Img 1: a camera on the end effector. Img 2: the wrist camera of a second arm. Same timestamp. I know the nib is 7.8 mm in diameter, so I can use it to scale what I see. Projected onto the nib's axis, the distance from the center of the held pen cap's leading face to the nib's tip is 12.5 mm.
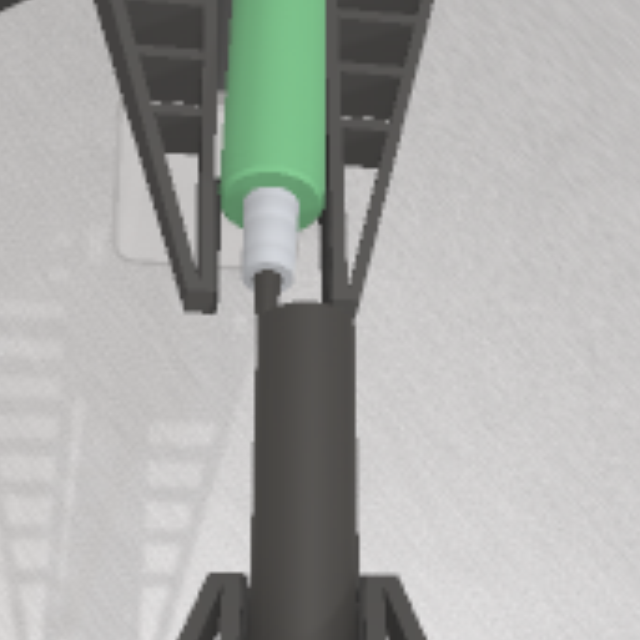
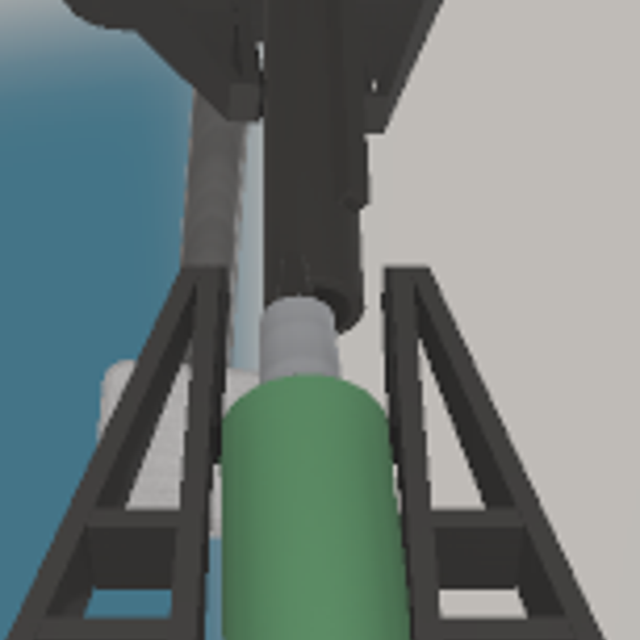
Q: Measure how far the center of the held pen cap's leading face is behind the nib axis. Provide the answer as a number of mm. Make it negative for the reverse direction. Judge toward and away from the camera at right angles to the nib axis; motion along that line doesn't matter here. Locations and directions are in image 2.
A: 19.8
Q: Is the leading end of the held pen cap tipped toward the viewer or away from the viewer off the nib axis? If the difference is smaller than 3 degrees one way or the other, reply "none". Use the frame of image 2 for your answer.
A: away
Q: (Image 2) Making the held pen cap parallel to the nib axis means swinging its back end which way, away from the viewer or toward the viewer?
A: away
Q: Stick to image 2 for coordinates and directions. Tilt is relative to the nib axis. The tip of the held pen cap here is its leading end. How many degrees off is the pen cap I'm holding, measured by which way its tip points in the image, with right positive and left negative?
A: -2°
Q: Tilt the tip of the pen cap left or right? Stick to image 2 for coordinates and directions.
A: Right
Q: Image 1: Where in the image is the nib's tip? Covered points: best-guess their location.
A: x=265, y=330
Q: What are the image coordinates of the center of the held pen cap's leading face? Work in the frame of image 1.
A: x=305, y=324
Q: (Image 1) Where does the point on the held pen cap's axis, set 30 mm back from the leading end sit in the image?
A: x=303, y=571
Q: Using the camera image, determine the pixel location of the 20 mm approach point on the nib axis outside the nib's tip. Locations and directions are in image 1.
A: x=259, y=463
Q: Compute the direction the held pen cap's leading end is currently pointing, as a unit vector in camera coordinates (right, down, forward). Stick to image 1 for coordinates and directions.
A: [0.01, -0.91, 0.41]
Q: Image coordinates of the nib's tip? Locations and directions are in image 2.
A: x=293, y=260
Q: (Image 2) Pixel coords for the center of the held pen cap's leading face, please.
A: x=314, y=310
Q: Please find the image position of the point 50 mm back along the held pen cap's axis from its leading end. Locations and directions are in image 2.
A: x=305, y=14
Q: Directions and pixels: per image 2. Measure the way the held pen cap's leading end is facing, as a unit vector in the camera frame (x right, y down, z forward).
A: [0.02, 0.70, -0.71]
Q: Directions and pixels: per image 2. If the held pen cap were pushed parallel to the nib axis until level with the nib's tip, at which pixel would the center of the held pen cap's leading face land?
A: x=321, y=395
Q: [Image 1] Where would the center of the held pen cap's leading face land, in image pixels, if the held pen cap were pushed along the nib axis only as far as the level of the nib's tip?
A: x=308, y=238
